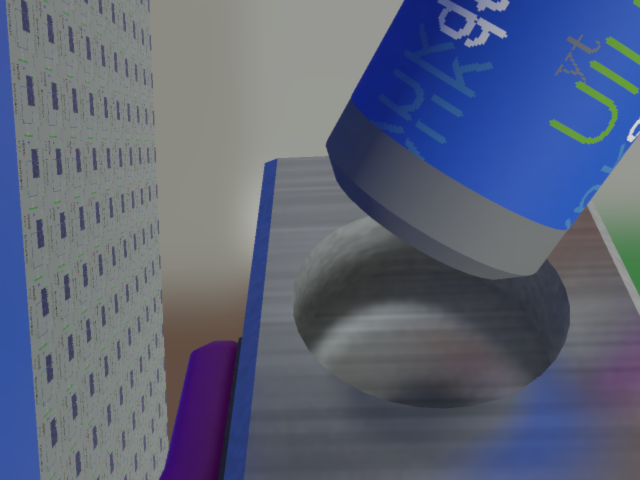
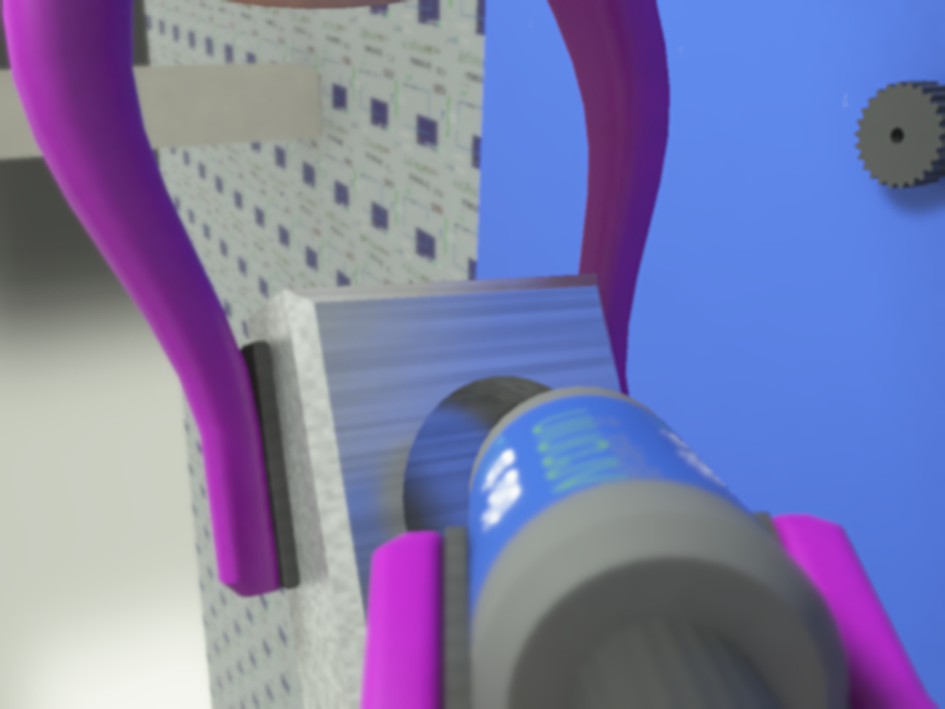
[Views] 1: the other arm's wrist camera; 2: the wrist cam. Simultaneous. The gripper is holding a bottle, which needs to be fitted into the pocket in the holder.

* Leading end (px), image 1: (420, 218)
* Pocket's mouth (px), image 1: (427, 292)
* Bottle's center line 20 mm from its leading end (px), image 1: (544, 25)
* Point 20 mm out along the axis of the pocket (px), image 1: (439, 129)
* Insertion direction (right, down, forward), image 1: [0.06, 0.75, 0.66]
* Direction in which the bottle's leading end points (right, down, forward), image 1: [-0.47, 0.81, 0.34]
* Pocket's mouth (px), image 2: (517, 500)
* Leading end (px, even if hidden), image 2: (578, 490)
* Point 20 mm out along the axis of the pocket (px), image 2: (628, 483)
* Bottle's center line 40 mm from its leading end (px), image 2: (649, 668)
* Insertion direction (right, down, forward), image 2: [-0.49, 0.21, 0.84]
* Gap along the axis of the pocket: 10.2 mm
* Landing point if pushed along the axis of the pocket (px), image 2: (525, 498)
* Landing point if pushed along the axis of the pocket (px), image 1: (416, 293)
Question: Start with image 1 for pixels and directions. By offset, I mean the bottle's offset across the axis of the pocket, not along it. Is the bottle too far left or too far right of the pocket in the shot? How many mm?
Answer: Left, 1.1 mm
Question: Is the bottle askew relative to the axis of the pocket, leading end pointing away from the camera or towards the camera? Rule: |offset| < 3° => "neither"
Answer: Towards
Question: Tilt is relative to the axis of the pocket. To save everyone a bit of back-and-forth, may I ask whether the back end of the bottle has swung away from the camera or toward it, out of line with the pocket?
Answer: Away
